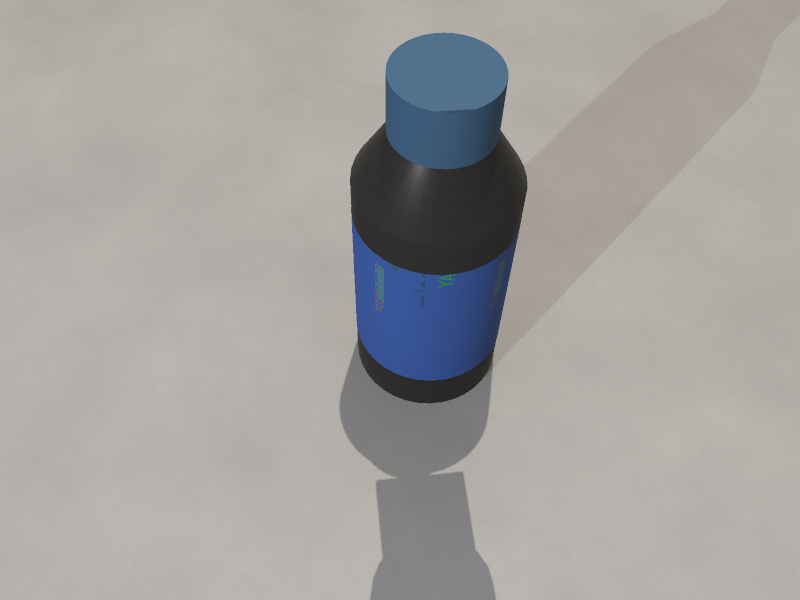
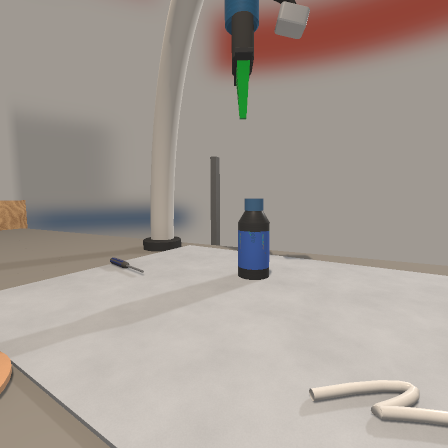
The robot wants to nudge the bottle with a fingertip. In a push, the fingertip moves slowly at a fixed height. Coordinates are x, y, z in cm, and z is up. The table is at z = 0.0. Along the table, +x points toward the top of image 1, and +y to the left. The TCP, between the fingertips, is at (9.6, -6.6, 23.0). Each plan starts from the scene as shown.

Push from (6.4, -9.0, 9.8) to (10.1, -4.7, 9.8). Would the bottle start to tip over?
Yes

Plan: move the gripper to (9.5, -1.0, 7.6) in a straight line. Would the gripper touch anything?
No
